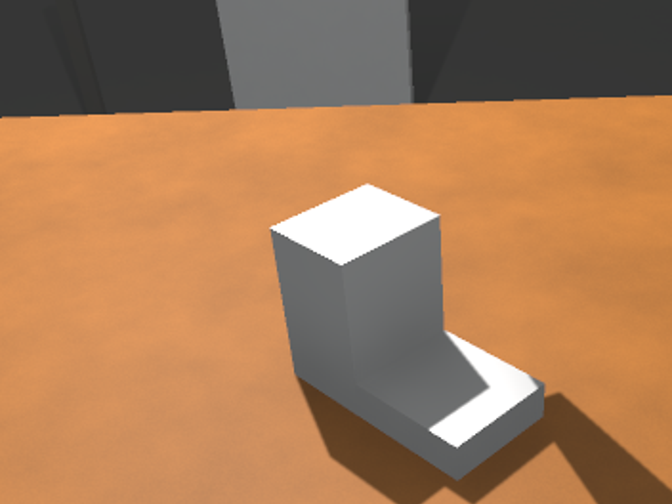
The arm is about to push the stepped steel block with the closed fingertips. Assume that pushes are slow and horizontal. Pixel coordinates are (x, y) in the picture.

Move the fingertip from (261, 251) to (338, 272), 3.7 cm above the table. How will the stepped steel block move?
It slides along with almost no turn.

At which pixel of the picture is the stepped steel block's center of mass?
(383, 322)

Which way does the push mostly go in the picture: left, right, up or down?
right
